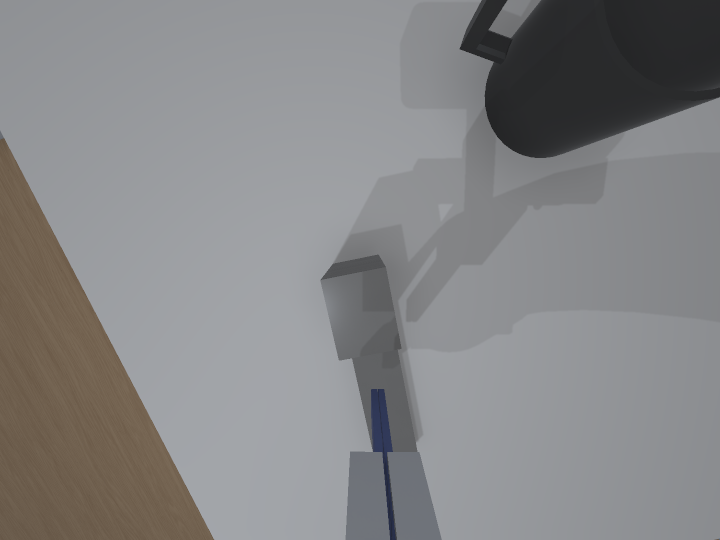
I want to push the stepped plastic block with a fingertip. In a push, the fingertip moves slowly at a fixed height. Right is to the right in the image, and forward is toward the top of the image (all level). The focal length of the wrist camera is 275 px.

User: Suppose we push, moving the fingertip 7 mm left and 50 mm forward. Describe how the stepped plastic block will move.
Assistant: It slides along with almost no turn.

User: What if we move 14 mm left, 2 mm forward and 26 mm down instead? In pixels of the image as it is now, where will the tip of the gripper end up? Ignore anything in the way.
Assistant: (356, 375)

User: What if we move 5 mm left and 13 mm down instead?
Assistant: (369, 388)
